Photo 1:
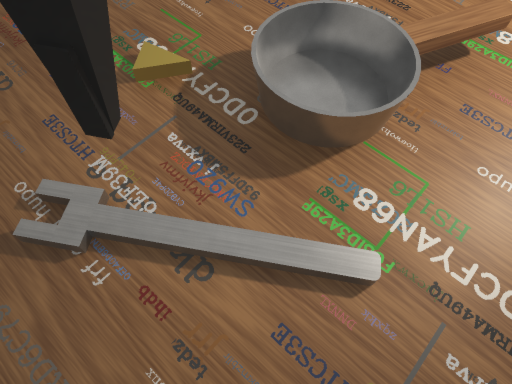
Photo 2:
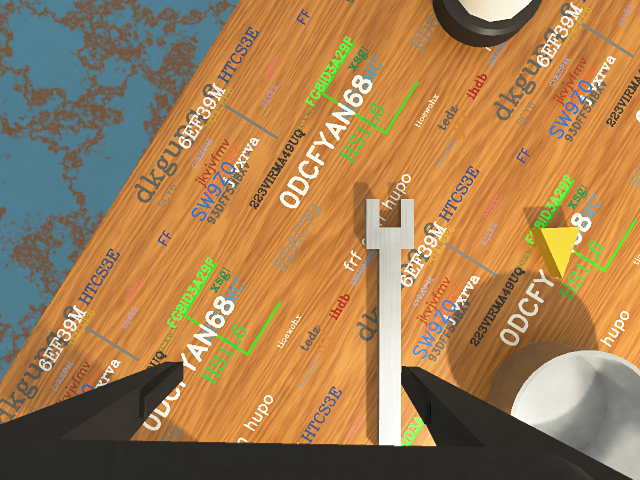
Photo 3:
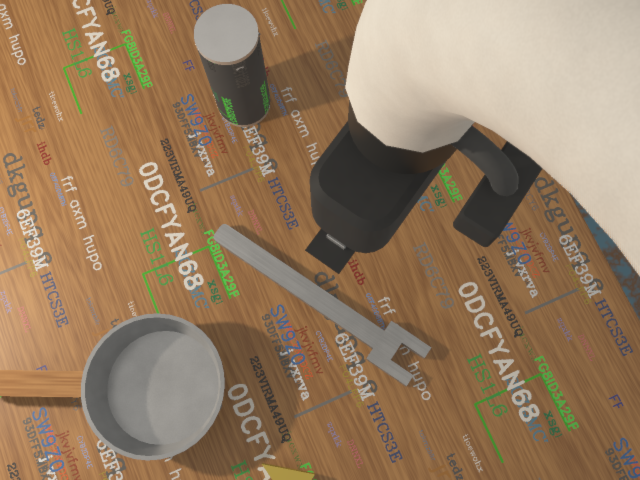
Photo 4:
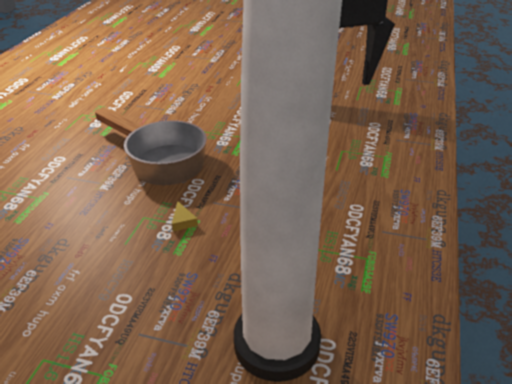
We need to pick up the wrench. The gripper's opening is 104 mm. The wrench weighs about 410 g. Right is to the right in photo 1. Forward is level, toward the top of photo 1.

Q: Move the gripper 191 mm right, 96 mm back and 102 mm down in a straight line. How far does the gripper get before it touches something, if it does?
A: About 199 mm
